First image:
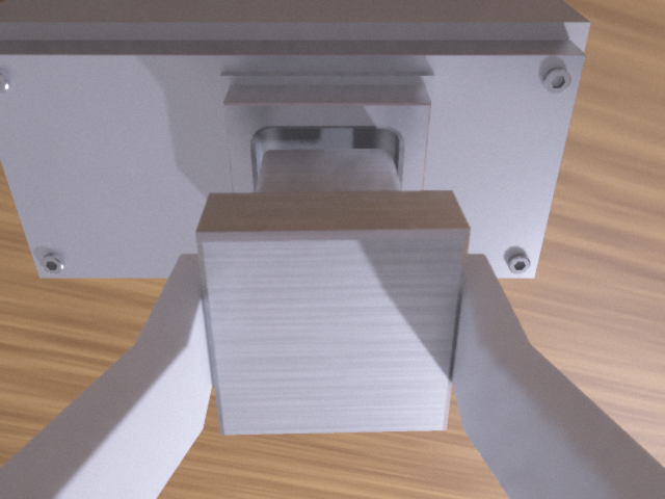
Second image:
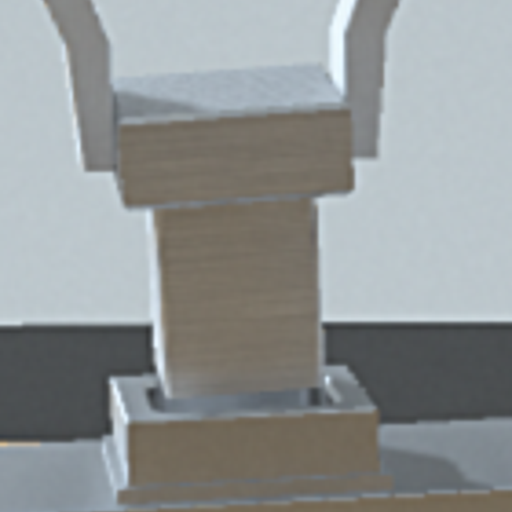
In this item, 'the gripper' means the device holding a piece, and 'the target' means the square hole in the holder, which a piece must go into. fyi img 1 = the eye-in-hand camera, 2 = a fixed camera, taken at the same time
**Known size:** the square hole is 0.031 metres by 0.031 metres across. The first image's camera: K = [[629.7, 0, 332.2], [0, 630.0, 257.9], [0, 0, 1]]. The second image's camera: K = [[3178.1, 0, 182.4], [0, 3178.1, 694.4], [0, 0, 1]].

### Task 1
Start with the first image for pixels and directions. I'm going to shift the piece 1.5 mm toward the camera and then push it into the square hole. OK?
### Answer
No. Tilt the piece's tail end 5 deg away from the camera, pivoting on its leading end. Then make that move, and push it straight in.
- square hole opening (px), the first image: [327, 195]
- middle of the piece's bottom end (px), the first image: [327, 208]
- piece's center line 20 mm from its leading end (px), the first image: [329, 252]
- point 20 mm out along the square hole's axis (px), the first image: [327, 244]
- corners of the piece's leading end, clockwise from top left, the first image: [261, 149], [392, 148], [386, 261], [268, 262]
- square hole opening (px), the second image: [239, 391]
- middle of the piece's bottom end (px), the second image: [238, 372]
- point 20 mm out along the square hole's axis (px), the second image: [235, 277]
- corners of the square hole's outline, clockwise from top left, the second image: [145, 381], [317, 372], [339, 403], [157, 413]
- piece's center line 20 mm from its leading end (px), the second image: [232, 260]
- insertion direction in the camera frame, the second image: [0.04, 0.96, 0.27]
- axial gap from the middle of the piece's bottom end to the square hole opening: 3.2 mm
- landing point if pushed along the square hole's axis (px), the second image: [239, 390]
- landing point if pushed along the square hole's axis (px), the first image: [327, 201]
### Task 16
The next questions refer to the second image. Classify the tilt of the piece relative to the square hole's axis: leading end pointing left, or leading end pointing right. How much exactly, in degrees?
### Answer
1 deg right
